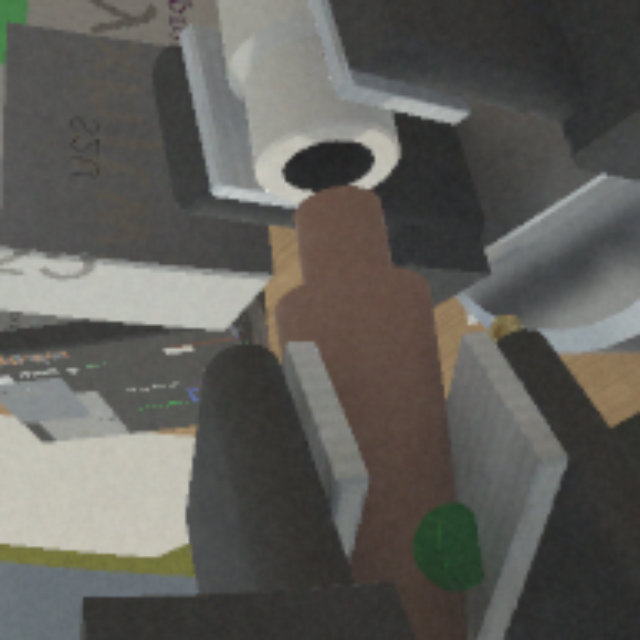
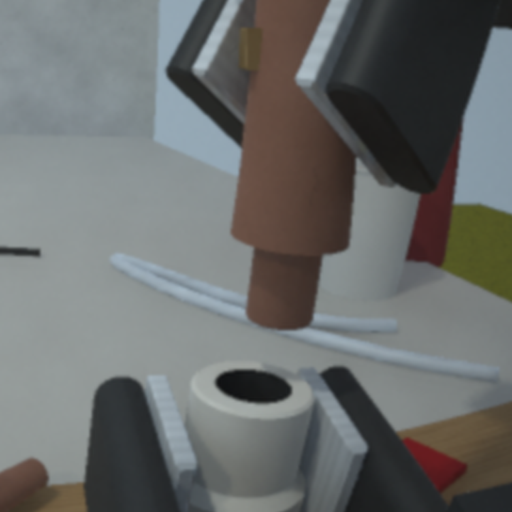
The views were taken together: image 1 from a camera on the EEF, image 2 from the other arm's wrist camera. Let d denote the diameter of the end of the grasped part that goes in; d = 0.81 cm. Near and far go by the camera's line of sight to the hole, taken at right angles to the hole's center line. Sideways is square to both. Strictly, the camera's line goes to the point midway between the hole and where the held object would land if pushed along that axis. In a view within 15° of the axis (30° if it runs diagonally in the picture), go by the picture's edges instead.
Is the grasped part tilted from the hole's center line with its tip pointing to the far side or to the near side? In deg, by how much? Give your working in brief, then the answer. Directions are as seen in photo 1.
Tip at (336, 208)
30 mm back along its center line: (383, 527)
If it were straight, that would be at (382, 526)
The difference has a component of 0.9 px to the far side
At about 2.78 px/mm, that's 0.9 / 2.78 = 0.3 mm
Its tail end leans asin(0.3 / 30) = 1° that way, so its tip points to the near side
Final answer: near side, 1 deg
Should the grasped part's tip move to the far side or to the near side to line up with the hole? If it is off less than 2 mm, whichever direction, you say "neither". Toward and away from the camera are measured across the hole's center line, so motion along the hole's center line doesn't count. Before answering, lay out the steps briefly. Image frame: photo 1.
Photo 1: tip at (336, 208), hole at (328, 166)
Photo 2: tip at (278, 318), hole at (253, 385)
Let g be the gap along the axis, d the offset away from photo 1's camera, and s the offset to the right in photo 1
s ≈ 0.1 mm
In photo 1 it looks 3.9 mm out along the axis: 0.85 g + 0.52 d = 3.9
In photo 2 it looks 8.1 mm out along the axis: 0.91 g - 0.4 d - 0.15 s = 8.1
Solving: g = 7.1 mm, d = -4.1 mm
Final answer: far side
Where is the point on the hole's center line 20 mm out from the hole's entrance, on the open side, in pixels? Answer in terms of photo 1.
(358, 353)
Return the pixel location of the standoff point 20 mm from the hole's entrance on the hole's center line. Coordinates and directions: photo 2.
(278, 215)
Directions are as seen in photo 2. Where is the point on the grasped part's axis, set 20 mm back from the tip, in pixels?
(299, 146)
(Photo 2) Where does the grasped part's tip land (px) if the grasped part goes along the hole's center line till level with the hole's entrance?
(269, 373)
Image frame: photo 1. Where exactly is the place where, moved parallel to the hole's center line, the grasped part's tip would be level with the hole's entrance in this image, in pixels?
(325, 143)
